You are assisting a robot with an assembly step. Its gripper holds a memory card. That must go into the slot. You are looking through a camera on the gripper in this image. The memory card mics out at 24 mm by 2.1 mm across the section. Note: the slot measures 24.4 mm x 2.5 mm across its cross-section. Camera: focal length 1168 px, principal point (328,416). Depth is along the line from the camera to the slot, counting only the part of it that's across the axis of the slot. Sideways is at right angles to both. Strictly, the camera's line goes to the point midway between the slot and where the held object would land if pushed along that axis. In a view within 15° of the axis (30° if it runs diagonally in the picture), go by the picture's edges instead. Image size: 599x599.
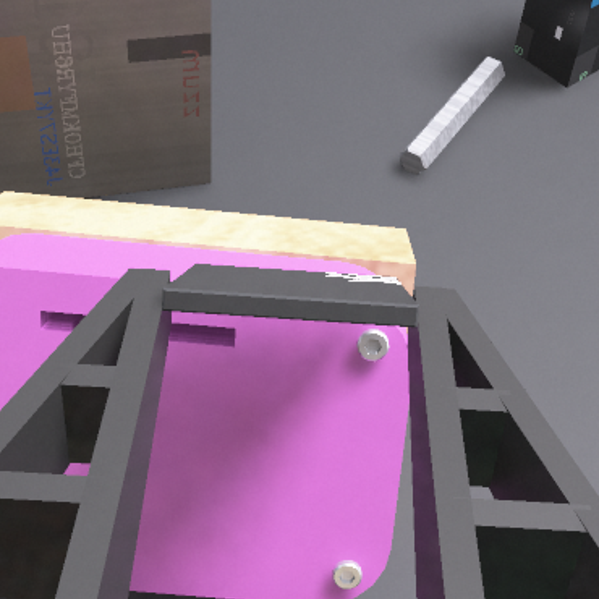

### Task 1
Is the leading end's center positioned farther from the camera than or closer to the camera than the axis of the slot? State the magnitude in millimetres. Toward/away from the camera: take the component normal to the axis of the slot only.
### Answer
Closer, 13.7 mm
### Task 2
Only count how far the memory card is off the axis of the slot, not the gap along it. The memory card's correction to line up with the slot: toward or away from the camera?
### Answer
Away
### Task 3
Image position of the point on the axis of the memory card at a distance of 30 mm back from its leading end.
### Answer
(290,306)
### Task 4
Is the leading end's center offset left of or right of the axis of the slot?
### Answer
Right
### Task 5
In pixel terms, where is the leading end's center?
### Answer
(295,278)
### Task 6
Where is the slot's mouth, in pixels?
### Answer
(138,328)
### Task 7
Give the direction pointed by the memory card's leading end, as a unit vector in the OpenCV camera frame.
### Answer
[-0.01, -0.20, 0.98]
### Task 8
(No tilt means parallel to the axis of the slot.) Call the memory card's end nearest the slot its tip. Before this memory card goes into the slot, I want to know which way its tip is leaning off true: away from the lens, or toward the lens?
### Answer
Away from the lens
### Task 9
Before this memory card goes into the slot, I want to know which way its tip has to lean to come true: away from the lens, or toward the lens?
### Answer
Toward the lens
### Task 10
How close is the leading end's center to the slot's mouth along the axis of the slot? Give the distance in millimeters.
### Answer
3.3 mm
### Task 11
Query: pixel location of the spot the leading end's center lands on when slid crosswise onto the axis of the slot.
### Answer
(134,336)
